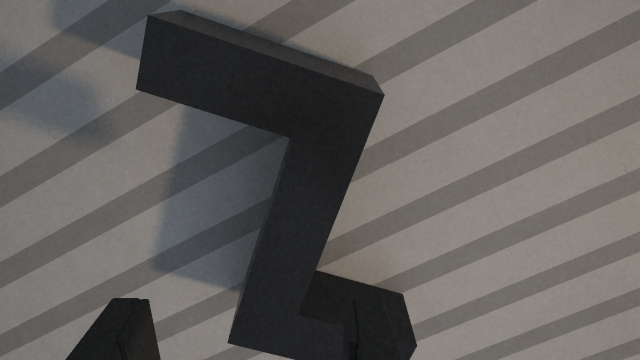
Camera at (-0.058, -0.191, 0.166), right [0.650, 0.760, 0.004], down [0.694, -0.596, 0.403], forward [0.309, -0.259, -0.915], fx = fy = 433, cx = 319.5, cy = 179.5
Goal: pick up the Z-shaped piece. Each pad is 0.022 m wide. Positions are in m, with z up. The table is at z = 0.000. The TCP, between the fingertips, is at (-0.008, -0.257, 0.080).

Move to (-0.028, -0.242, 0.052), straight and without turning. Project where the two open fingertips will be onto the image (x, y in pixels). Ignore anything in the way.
(171, 199) and (335, 199)

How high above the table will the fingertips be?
0.052 m

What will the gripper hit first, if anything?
Nothing
